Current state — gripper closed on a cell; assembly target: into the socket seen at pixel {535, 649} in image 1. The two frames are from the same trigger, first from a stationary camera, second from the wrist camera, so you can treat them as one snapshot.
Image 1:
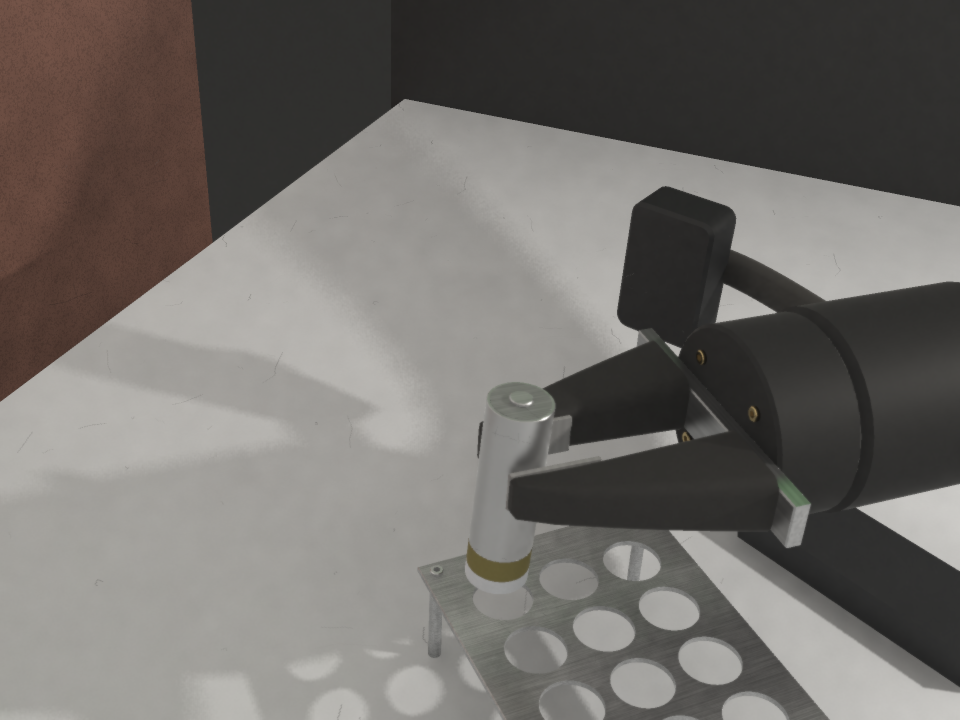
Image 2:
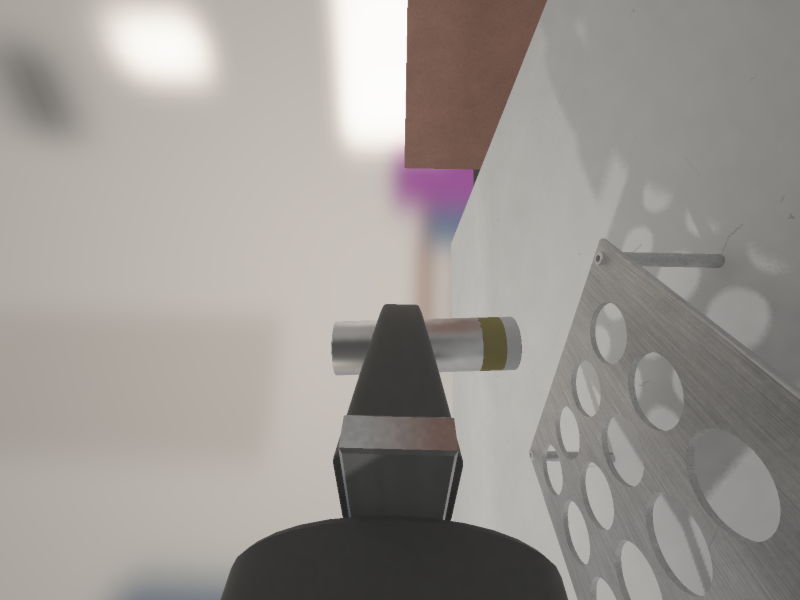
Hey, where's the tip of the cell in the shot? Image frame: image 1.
(496, 572)
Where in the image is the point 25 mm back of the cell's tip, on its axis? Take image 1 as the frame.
(504, 515)
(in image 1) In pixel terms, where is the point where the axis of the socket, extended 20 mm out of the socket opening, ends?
(539, 606)
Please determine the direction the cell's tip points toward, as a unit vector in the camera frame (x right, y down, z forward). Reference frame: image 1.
[-0.10, 0.83, 0.54]
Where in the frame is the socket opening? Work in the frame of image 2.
(584, 387)
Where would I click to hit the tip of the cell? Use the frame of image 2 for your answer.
(512, 343)
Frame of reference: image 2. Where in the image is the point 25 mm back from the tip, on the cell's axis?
(449, 344)
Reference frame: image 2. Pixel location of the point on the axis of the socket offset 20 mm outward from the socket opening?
(533, 386)
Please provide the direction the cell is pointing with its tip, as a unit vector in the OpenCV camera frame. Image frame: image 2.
[1.00, -0.03, 0.02]
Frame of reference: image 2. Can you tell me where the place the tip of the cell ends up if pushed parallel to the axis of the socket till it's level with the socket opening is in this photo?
(582, 344)
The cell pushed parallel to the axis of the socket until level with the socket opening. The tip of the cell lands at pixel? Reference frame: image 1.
(492, 632)
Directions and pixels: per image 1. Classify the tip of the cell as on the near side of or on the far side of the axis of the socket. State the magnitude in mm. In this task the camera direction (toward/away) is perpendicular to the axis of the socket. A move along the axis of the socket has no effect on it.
6 mm to the far side
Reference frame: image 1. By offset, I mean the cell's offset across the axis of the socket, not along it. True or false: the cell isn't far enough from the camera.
False
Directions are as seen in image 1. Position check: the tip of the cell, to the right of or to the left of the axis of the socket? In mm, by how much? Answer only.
15 mm left
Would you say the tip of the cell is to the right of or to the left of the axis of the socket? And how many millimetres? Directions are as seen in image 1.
15 mm left
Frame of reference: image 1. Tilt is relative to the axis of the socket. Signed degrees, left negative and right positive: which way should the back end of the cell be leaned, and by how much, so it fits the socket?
-3°
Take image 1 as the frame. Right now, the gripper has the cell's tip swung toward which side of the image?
Left
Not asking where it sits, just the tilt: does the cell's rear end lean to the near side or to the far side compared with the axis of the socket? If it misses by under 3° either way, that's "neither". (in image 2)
neither
